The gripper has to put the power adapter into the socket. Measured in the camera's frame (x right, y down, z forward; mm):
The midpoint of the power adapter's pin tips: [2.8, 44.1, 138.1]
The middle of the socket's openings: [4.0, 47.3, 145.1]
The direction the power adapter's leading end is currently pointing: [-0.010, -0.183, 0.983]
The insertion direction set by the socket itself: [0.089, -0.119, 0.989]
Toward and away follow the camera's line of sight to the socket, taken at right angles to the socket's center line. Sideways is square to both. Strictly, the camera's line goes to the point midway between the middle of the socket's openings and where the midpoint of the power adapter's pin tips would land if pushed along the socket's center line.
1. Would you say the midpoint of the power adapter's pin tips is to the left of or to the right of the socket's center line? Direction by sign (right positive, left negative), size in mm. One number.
-1.2

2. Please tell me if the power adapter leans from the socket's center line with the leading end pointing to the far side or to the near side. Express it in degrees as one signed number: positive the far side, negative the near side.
-3

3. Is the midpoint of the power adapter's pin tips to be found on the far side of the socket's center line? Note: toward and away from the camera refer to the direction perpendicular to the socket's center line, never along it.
No

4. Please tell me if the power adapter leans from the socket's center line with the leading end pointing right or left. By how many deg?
Left, 6°
